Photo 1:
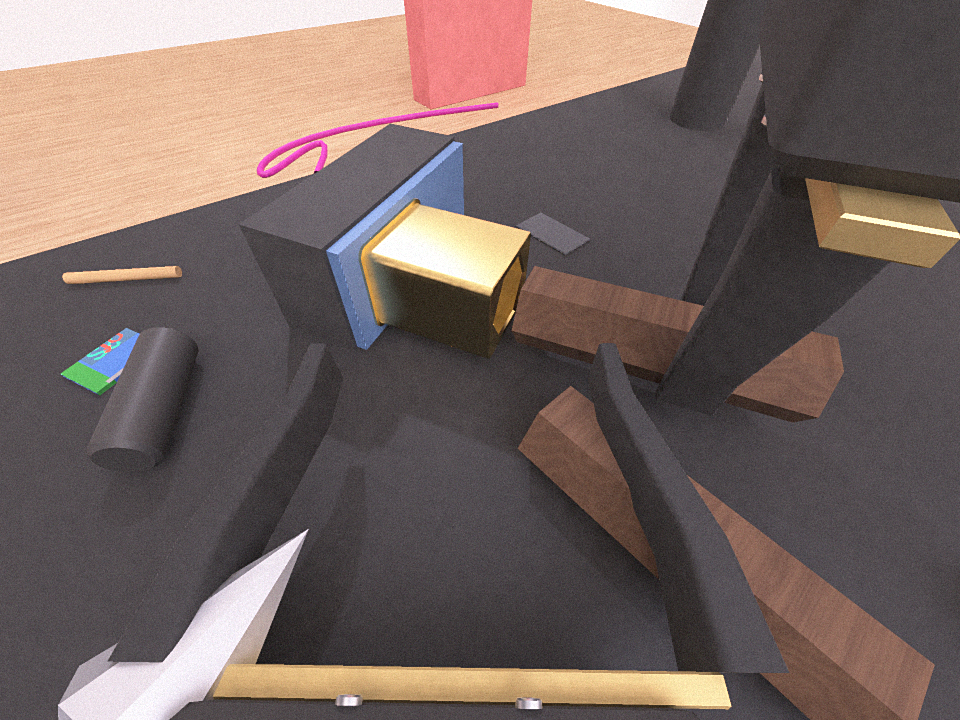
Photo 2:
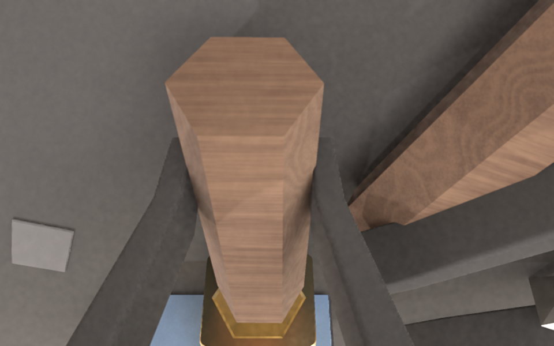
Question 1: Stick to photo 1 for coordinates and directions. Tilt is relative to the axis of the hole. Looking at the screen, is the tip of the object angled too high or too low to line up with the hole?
Too low

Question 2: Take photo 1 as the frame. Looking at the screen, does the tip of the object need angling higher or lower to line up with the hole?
Higher

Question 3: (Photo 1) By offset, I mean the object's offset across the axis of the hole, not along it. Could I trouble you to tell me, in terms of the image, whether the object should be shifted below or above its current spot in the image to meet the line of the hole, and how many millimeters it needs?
Above, 2 mm

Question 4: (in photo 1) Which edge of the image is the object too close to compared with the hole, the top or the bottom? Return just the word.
bottom
